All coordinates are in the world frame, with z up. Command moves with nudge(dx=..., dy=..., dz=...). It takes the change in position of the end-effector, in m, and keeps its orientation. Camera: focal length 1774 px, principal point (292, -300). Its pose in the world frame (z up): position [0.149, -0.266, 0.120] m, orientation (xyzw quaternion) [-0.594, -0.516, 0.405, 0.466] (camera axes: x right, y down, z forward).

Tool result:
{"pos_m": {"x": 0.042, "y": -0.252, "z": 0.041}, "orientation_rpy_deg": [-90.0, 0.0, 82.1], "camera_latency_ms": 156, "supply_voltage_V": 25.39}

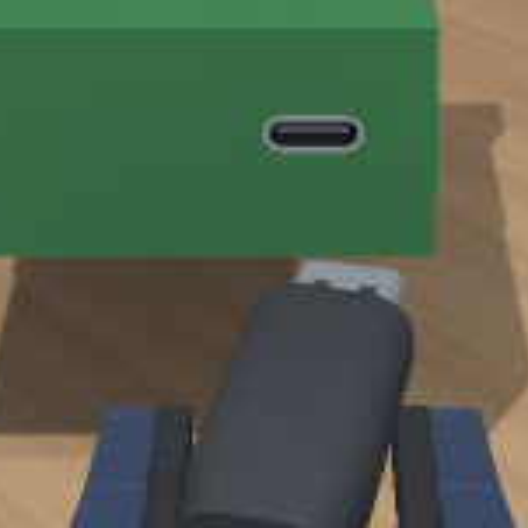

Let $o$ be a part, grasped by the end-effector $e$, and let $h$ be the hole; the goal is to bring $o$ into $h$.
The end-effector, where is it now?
{"x": 0.042, "y": -0.252, "z": 0.041}
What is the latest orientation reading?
[-90.0, 0.0, 82.1]
